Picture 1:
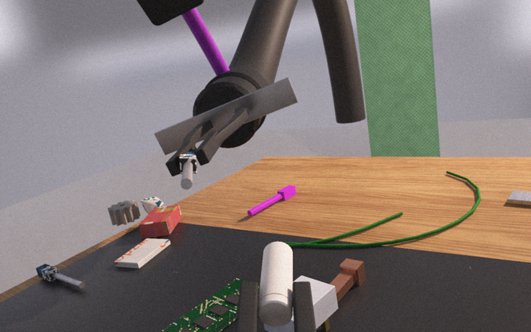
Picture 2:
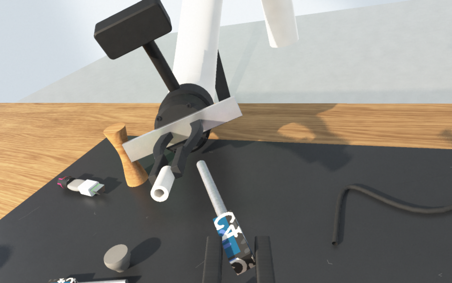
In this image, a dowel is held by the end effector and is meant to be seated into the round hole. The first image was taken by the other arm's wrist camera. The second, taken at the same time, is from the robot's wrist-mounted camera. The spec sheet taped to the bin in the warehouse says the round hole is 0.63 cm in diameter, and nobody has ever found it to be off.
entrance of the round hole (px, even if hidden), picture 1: (277, 253)
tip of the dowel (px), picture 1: (186, 184)
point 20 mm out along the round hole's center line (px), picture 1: (279, 225)
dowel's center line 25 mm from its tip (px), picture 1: (187, 173)
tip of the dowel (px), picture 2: (201, 164)
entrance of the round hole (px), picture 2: (159, 193)
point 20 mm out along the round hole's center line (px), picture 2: (152, 209)
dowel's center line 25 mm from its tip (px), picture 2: (212, 190)
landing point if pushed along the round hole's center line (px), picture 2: (204, 147)
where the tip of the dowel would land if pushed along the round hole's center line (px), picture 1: (171, 214)
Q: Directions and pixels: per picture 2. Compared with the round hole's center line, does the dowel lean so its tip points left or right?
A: left
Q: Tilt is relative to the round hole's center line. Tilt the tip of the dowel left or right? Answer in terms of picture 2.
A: Right
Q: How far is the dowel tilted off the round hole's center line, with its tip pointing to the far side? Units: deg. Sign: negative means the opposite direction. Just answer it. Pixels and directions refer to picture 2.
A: -2.4
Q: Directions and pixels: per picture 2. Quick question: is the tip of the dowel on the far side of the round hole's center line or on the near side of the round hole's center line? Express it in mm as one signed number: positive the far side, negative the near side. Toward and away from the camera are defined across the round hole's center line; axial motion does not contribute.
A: -40.8
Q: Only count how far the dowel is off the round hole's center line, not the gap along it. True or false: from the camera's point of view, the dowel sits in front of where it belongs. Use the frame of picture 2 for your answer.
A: True
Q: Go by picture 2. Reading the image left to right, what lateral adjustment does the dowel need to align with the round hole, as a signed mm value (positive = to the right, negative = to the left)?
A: -17.8 mm
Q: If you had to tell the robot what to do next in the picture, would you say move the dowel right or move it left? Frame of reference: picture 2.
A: I'd say move it left.
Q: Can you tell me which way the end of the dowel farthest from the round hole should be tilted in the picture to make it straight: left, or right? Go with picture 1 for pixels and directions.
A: Right
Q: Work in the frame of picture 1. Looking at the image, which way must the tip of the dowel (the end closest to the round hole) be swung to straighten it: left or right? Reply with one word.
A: left
